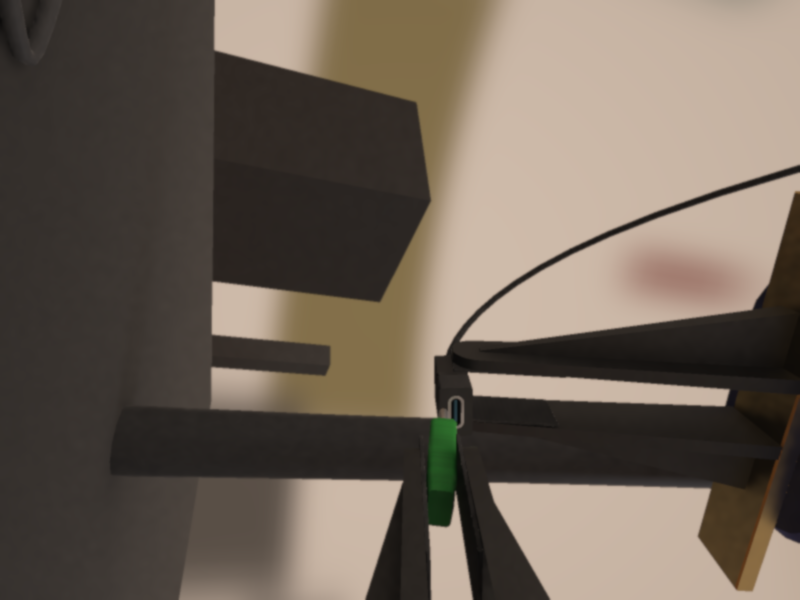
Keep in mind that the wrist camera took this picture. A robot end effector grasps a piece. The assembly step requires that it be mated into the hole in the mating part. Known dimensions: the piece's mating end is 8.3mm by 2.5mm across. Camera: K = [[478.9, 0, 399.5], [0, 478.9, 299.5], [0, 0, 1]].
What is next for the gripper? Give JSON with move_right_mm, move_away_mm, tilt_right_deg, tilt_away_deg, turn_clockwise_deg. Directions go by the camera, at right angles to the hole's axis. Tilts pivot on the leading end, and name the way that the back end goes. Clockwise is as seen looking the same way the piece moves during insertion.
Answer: {"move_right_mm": 4.0, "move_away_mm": 0.9, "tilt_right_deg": 5, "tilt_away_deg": 3, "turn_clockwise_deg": -5}

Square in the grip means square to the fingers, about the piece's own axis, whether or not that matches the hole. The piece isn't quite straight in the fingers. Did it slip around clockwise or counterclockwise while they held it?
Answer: It slipped around clockwise, 5 degrees.

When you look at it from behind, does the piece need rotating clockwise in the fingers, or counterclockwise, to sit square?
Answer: counterclockwise
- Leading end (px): (442, 422)
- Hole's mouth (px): (456, 412)
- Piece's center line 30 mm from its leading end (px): (440, 496)
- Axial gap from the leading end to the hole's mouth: 5 mm
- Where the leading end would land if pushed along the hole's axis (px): (441, 411)
